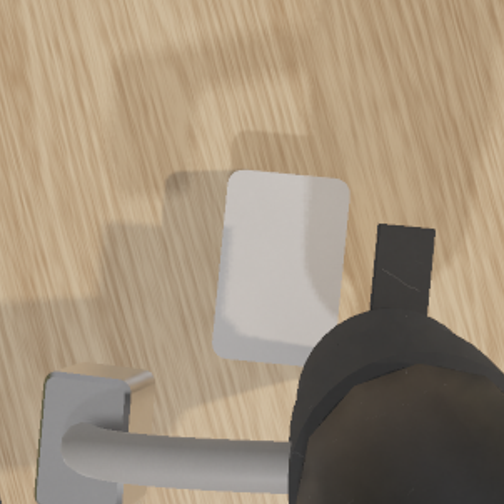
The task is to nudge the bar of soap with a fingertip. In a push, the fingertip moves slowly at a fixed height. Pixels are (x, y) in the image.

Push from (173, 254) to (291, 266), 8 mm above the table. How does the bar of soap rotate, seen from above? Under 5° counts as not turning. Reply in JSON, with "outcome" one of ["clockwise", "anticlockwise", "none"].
{"outcome": "none"}
